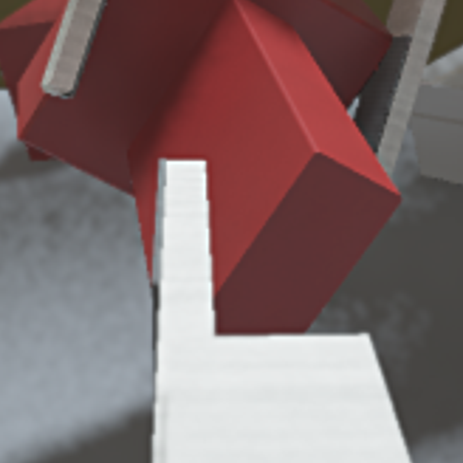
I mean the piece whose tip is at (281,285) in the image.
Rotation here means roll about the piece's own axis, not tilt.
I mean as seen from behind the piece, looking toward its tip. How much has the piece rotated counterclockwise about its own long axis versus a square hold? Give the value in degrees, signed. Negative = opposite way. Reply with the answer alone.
+10.1
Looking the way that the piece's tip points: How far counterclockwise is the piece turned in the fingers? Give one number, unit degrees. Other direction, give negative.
+10.1
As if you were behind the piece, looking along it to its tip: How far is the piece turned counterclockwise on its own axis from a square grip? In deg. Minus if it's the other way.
+10.1
